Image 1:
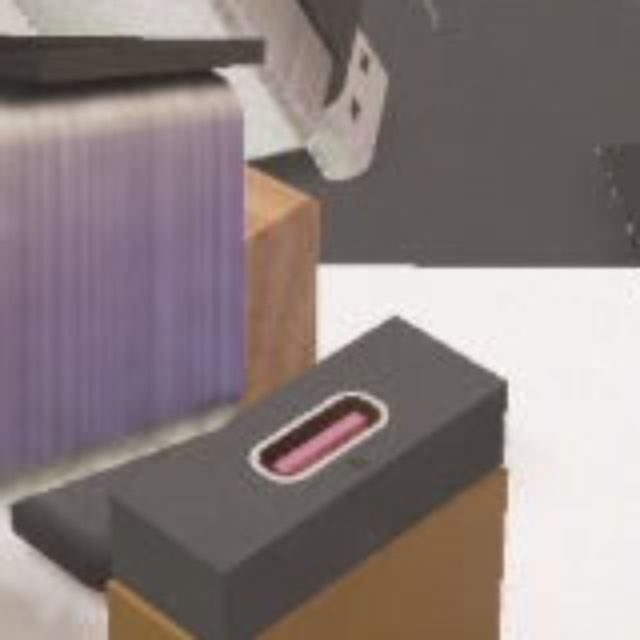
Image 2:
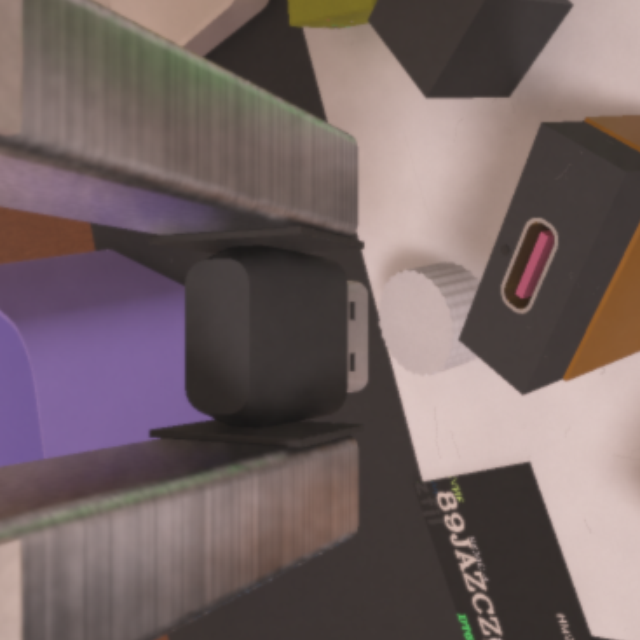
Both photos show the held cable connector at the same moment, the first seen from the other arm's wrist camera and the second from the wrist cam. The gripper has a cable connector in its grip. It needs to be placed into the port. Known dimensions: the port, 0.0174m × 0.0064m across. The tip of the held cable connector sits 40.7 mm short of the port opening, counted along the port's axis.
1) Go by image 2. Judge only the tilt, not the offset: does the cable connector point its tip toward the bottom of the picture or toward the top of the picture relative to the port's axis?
Down
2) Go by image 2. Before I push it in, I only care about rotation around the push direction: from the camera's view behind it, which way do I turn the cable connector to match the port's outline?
Clockwise
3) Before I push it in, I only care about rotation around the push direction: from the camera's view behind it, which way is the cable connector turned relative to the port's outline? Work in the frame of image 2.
Counterclockwise
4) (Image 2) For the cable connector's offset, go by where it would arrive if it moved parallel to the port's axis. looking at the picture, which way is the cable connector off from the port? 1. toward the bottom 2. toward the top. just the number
1
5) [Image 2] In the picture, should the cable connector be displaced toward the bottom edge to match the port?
No
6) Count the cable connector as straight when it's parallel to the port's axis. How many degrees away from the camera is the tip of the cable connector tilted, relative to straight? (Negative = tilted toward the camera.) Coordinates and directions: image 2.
26.5°
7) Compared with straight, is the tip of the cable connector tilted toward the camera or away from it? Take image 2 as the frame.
The tip is tilted 26.5° away from the camera.
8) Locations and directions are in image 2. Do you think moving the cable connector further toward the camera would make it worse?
No
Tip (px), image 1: [357, 125]
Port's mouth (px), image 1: [320, 436]
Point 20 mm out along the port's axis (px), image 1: [321, 298]
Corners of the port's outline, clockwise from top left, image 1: [247, 457], [352, 390], [391, 415], [286, 483]
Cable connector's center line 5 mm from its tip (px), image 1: [337, 94]
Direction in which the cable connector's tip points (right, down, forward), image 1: [0.43, 0.72, 0.55]
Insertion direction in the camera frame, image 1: [-0.02, 0.87, 0.49]
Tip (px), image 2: [351, 336]
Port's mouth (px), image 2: [528, 266]
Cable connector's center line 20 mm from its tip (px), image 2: [280, 336]
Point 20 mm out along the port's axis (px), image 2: [453, 284]
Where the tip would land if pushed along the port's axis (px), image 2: [519, 292]
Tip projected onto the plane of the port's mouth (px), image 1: [351, 413]
